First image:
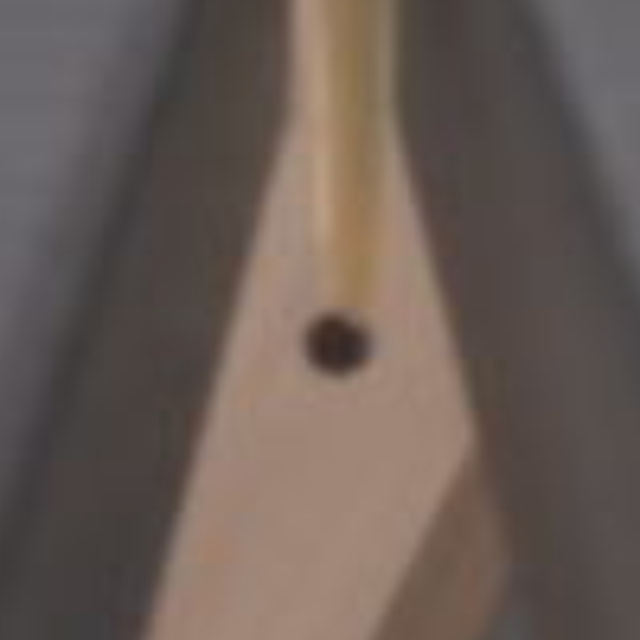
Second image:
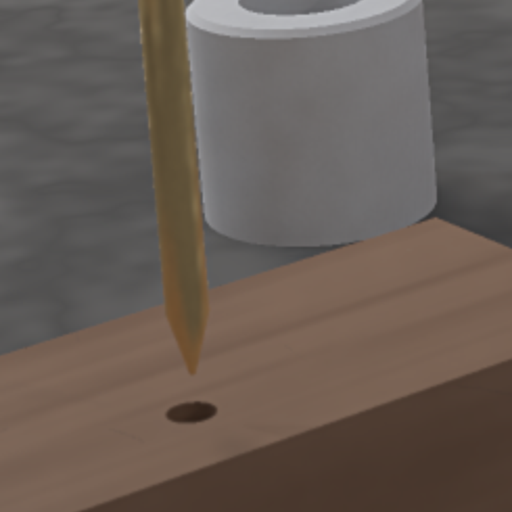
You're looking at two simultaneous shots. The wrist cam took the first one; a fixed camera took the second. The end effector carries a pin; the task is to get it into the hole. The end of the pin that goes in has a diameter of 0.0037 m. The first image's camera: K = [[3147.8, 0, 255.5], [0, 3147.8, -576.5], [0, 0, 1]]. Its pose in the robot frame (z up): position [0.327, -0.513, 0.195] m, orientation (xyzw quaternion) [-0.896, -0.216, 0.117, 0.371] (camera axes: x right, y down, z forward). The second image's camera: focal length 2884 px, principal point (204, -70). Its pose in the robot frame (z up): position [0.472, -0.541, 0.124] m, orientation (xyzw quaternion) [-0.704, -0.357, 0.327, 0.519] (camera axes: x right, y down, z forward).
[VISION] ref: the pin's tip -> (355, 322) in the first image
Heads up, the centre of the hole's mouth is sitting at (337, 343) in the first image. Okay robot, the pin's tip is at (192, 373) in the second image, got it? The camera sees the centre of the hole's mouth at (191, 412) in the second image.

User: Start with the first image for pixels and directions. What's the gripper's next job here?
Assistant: Move the pin 1.1 mm left and 1.1 mm away from the camera. Then slide it straight in.
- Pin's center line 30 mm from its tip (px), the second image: (163, 24)
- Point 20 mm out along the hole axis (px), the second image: (169, 184)
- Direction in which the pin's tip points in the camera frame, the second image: [0.08, 0.96, 0.26]
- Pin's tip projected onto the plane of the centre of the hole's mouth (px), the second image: (197, 419)
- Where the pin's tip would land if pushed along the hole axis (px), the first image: (357, 358)
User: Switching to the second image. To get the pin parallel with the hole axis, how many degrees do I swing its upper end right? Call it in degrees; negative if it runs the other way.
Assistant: -1
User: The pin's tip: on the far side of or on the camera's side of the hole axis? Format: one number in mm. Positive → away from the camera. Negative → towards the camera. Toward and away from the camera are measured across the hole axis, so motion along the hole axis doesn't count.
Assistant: -1.5
